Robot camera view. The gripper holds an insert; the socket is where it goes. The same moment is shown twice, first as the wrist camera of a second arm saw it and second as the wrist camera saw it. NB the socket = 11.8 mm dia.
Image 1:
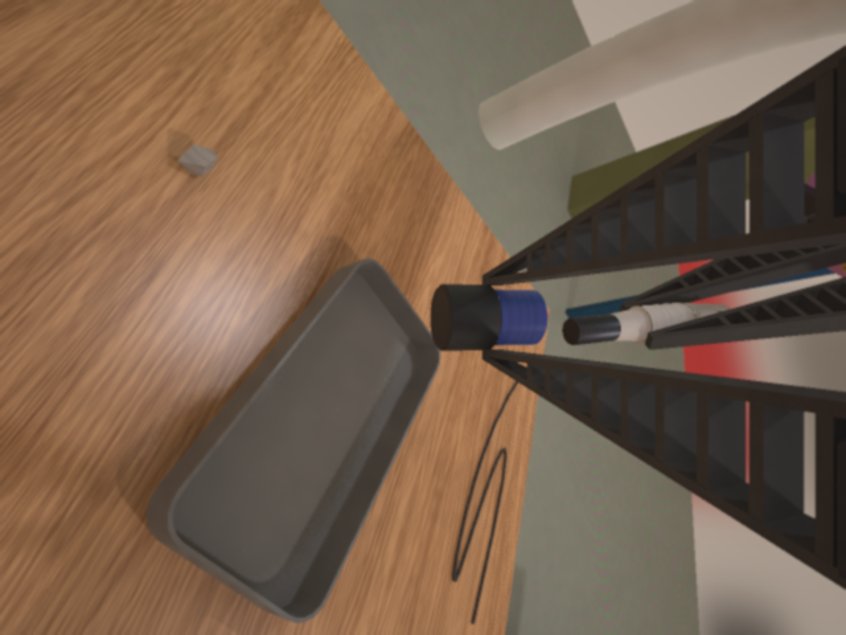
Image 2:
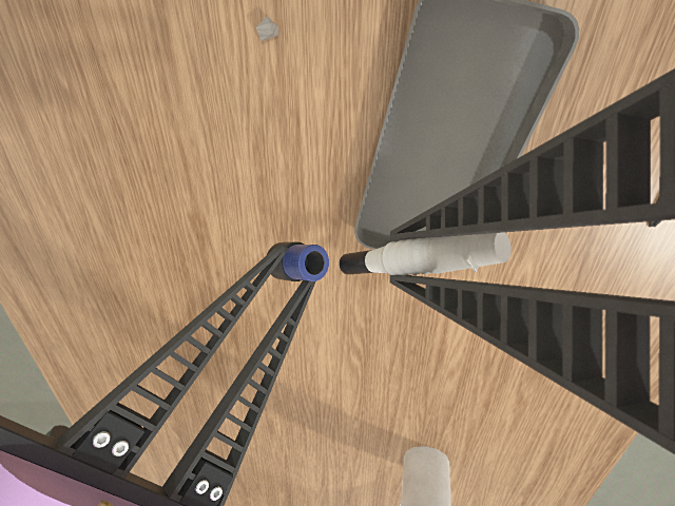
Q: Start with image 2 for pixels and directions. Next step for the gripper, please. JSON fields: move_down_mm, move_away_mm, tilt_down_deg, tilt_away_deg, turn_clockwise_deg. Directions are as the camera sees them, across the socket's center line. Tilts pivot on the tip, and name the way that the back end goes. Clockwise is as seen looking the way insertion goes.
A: {"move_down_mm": 0.3, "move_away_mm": -6.9, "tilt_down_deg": 6, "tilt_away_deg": 1, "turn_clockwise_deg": 0}
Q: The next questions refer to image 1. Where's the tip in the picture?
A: (570, 331)
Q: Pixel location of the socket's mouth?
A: (533, 317)
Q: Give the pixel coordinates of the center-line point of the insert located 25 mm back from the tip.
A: (623, 326)
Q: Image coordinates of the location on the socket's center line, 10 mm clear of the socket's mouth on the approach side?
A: (558, 317)
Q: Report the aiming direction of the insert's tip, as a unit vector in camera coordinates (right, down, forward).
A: [-0.93, 0.07, -0.36]
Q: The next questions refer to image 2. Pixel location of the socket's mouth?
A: (314, 262)
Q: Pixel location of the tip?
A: (347, 264)
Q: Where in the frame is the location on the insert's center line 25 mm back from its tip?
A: (382, 260)
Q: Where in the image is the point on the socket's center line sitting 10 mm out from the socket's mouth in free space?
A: (326, 263)
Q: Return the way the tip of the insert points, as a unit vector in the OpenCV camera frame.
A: [-0.60, 0.09, 0.79]
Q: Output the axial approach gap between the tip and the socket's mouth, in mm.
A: 18
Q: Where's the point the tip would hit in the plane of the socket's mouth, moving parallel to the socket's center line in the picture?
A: (325, 262)
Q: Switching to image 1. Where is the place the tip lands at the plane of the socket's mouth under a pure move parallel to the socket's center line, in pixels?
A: (527, 332)
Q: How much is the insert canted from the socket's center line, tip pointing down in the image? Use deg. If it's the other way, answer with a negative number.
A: 4
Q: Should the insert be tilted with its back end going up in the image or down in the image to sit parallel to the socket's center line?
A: Down
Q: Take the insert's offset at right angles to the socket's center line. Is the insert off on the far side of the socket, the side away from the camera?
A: Yes
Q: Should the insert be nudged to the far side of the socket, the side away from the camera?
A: No
